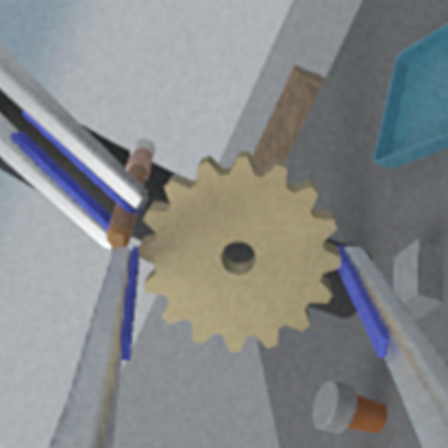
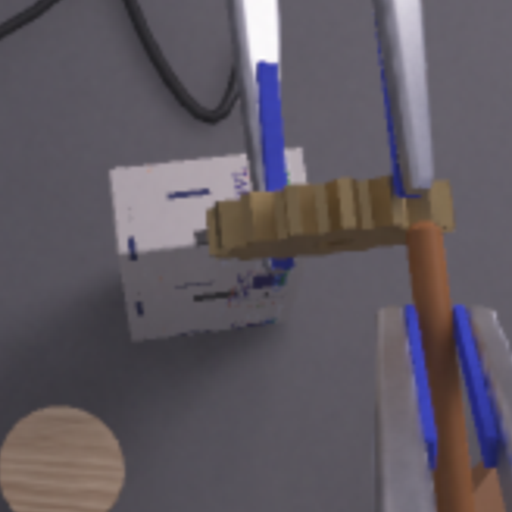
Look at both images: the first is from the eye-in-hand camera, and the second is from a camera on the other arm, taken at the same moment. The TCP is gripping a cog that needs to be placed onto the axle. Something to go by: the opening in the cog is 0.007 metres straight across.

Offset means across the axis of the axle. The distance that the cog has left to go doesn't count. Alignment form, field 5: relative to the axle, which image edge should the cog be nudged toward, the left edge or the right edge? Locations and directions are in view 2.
Right edge
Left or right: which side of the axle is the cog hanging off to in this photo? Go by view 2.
left
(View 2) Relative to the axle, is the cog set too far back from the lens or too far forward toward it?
Too far back from the lens, 21.6 mm.
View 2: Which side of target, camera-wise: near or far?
Far.
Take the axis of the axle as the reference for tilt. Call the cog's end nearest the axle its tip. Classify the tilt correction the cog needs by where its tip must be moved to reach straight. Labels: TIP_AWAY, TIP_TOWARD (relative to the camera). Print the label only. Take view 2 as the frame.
TIP_TOWARD
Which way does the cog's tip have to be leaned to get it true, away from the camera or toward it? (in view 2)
Toward
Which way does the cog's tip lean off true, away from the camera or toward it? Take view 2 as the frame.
Away
